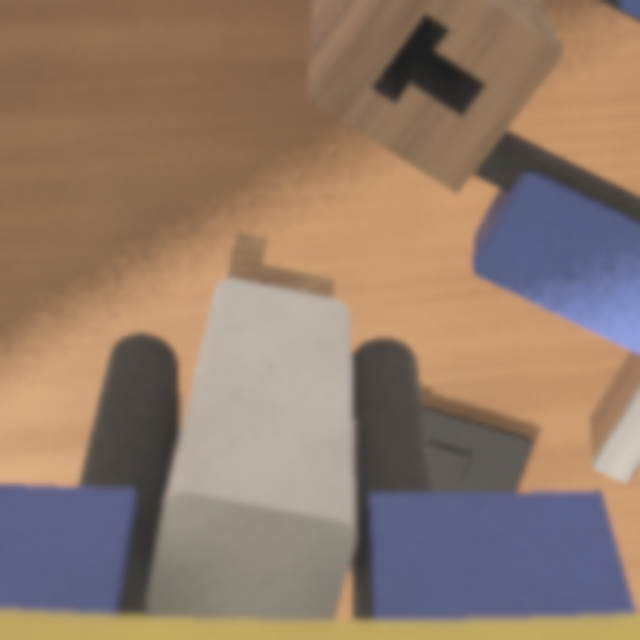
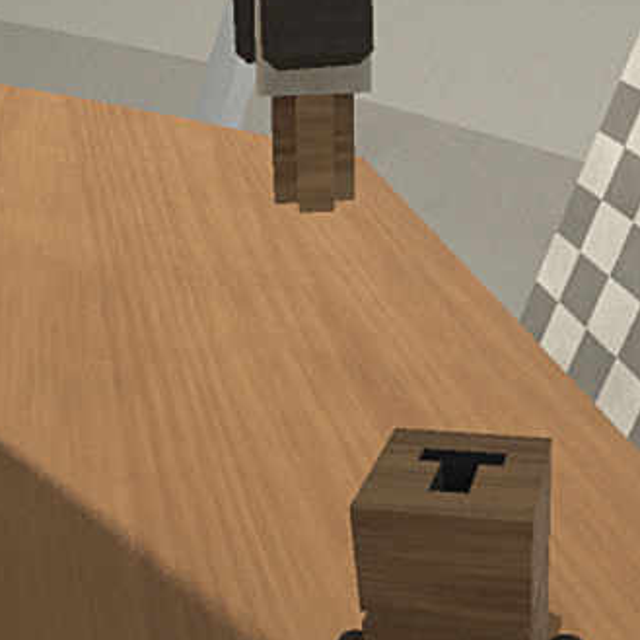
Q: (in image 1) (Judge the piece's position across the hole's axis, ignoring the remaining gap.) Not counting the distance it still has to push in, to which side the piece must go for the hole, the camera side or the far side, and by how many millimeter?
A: To the camera side, 9.8 mm.

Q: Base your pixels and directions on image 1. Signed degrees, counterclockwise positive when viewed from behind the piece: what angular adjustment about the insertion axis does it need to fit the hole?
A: -22

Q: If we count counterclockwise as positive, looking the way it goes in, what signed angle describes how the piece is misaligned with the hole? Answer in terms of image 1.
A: 22°

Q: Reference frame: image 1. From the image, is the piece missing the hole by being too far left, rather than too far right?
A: Yes

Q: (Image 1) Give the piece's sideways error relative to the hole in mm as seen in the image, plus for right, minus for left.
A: -16.8 mm

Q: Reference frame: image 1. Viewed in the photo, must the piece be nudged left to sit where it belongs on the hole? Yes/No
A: No

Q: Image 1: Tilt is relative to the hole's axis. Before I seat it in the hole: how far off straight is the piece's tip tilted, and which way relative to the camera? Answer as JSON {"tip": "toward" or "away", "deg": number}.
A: {"tip": "away", "deg": 2}
